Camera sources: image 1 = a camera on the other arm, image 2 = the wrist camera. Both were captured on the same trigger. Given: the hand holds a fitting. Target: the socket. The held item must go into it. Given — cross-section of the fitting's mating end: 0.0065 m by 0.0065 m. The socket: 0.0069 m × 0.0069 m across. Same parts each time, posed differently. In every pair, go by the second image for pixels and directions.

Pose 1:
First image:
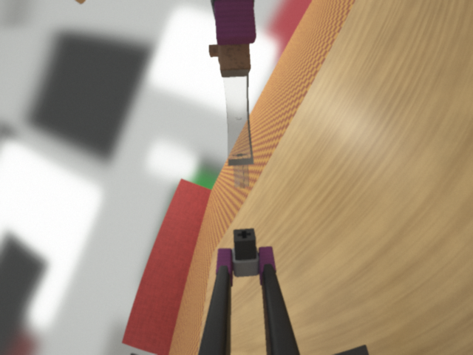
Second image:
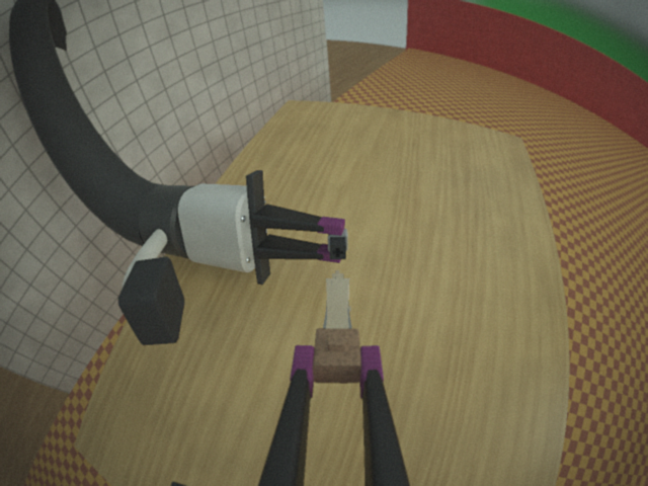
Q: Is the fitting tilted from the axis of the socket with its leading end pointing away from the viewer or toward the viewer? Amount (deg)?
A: 0 degrees
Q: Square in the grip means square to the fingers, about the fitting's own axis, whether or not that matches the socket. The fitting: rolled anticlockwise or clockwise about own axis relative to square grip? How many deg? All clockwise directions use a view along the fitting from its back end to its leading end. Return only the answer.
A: 0 degrees
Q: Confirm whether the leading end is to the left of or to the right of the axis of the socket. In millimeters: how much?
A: 0.0 mm
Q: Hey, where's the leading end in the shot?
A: [337, 274]
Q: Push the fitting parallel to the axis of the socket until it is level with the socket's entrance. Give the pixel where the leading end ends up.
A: [337, 252]
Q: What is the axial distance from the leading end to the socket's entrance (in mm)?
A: 26.2 mm

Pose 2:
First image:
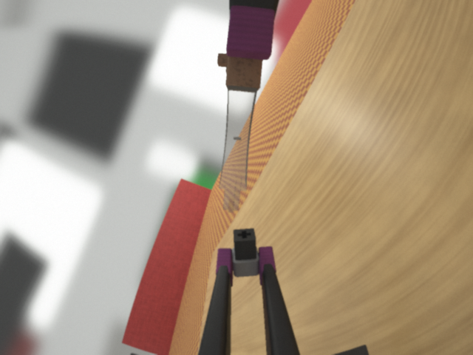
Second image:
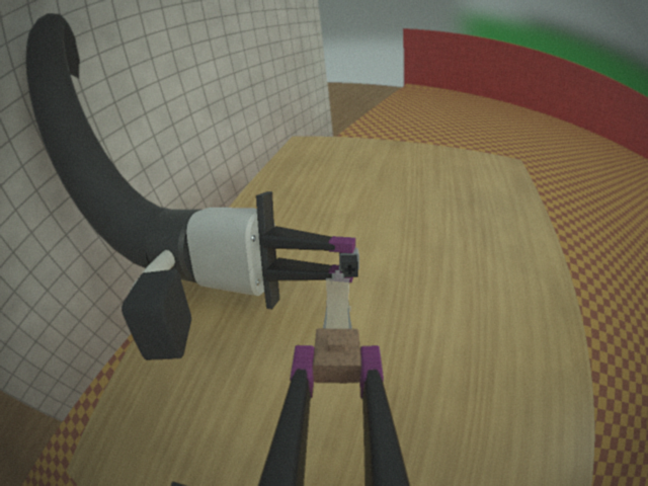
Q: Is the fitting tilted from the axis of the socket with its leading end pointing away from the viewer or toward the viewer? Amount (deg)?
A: Toward, 9 degrees
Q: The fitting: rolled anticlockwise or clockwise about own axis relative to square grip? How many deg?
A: 0 degrees
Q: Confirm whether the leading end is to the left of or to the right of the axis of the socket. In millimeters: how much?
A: Left, 7.6 mm
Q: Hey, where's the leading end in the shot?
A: [337, 274]
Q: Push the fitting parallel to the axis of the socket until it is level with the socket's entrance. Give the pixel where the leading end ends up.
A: [337, 262]
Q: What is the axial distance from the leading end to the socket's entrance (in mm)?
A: 18.7 mm

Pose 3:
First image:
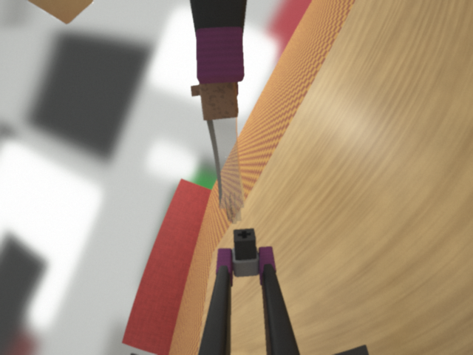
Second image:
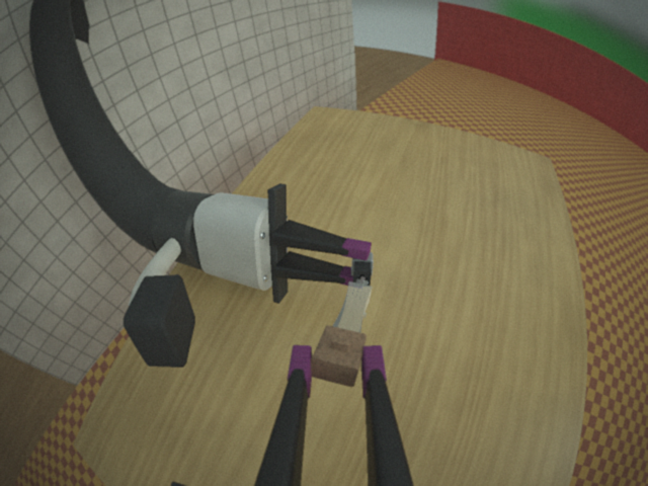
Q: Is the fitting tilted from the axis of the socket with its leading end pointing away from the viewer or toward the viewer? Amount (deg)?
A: Away, 3 degrees
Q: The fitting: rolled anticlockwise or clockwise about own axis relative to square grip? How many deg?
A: Clockwise, 6 degrees
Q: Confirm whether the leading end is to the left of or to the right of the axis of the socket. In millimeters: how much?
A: Right, 0.3 mm
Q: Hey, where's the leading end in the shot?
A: [362, 281]
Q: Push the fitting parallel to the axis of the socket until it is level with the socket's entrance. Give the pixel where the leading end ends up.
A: [362, 273]
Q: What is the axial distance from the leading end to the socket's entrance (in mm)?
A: 8.9 mm

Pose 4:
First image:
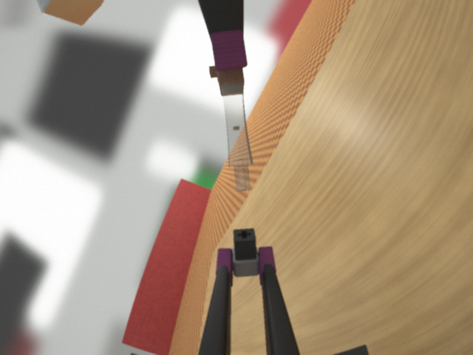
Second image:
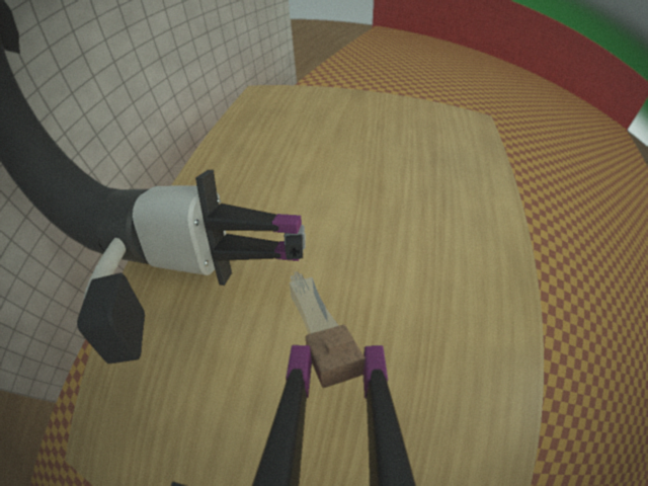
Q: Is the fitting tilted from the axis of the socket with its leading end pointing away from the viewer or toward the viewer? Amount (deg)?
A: Away, 5 degrees
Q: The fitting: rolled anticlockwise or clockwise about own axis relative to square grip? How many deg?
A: 0 degrees
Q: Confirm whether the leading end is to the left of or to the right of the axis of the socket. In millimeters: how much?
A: Right, 1.7 mm
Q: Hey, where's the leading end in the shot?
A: [296, 276]
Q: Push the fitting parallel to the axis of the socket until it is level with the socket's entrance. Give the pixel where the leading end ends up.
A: [296, 253]
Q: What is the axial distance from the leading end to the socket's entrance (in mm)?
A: 23.5 mm

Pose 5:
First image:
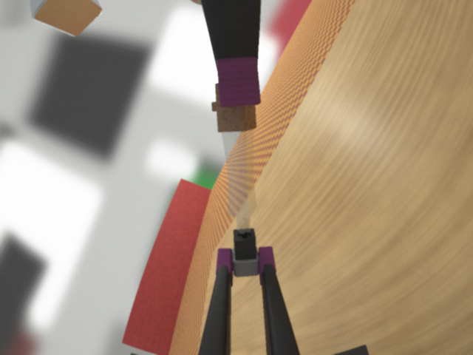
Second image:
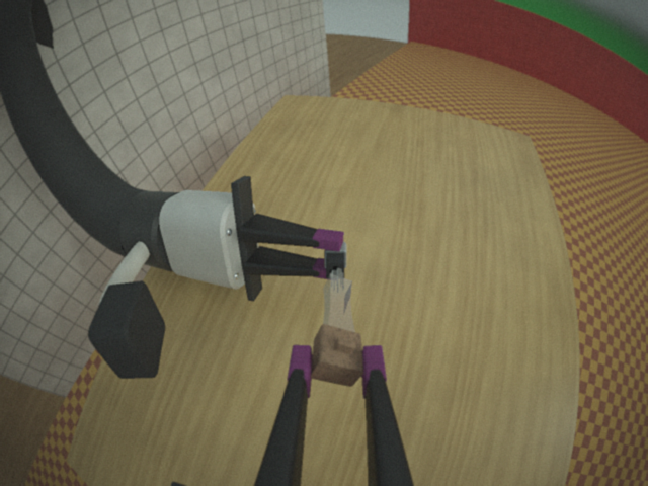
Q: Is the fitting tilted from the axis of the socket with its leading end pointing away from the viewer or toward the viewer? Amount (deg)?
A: 0 degrees
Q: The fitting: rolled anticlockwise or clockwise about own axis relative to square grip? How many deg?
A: Clockwise, 21 degrees
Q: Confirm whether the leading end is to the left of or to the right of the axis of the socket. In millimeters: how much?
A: Right, 1.3 mm
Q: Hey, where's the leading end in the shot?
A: [337, 272]
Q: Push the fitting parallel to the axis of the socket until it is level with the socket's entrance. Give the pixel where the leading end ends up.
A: [337, 271]
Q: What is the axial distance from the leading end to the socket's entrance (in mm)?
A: 1.6 mm

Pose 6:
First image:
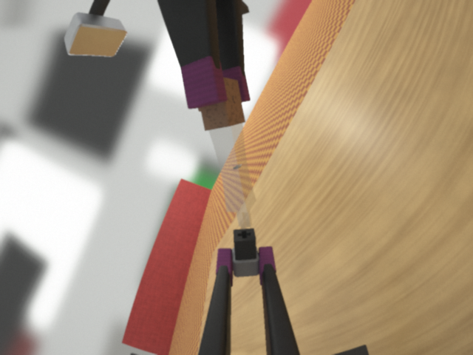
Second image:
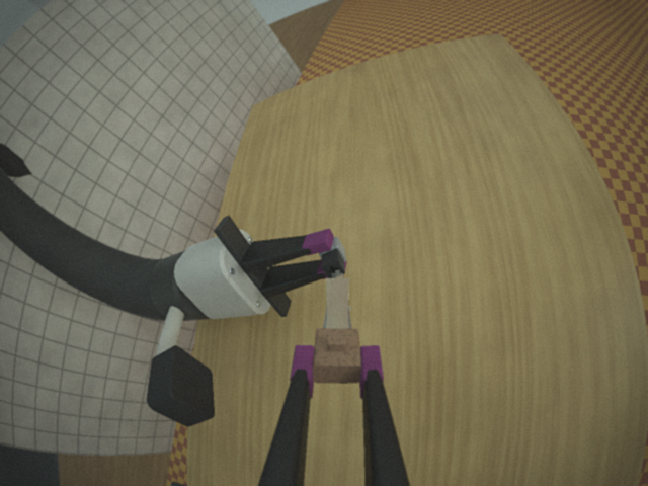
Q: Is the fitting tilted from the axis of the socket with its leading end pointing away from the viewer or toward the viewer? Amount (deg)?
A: Away, 7 degrees
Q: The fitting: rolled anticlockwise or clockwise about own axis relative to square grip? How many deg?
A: 0 degrees
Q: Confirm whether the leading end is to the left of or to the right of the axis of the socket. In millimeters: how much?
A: Right, 2.4 mm
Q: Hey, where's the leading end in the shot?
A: [337, 274]
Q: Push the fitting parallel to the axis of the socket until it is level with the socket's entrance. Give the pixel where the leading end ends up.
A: [337, 270]
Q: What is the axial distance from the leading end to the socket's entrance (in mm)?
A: 3.8 mm
